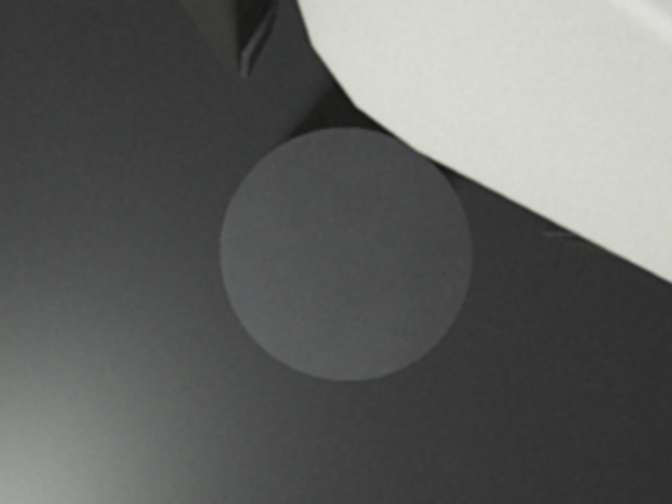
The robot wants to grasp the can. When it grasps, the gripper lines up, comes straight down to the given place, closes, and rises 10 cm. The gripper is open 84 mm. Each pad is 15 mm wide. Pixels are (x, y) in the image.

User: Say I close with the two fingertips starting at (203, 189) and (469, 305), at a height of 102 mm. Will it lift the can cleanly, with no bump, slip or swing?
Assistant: Yes.
